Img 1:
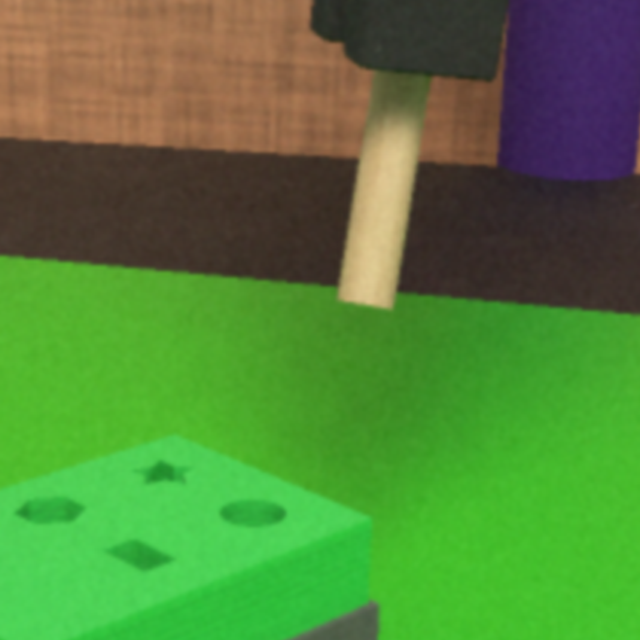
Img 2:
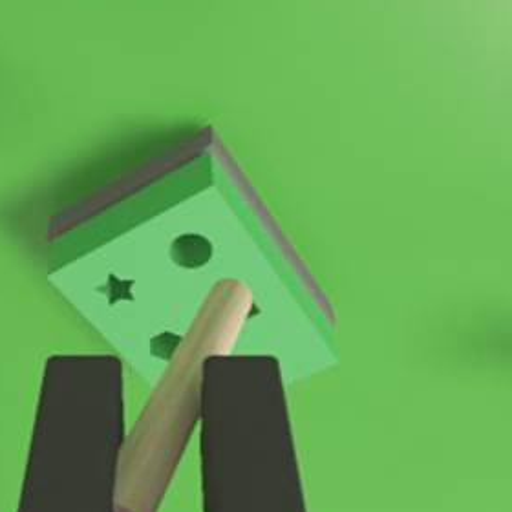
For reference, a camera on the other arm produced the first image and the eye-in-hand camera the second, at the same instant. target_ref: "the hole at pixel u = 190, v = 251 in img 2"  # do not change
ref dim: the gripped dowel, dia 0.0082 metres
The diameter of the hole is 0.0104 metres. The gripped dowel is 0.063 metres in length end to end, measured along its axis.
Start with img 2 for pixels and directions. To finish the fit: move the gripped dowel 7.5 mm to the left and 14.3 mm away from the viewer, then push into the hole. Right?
Not yet. Swing the gripped dowel's back end 16° to the right and 14° away from the viewer, pivoting on its leading end. Then make that move, and push it straight in.
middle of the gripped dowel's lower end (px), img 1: (364, 305)
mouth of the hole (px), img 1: (253, 512)
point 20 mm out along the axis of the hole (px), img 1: (254, 391)
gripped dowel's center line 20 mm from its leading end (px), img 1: (387, 166)
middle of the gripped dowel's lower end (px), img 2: (230, 297)
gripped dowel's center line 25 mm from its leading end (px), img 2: (195, 366)
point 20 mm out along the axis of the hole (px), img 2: (193, 306)
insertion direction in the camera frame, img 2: [0.00, -0.67, 0.74]
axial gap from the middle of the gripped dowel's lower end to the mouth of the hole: 34.7 mm
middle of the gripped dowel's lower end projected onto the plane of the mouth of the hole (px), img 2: (220, 196)
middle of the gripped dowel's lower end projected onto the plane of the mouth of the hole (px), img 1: (355, 523)
